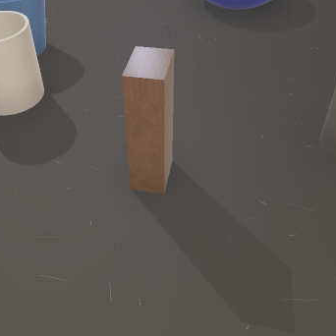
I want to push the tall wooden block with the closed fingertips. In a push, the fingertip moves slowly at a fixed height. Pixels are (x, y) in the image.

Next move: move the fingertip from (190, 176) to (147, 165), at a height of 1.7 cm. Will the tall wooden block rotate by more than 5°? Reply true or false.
true
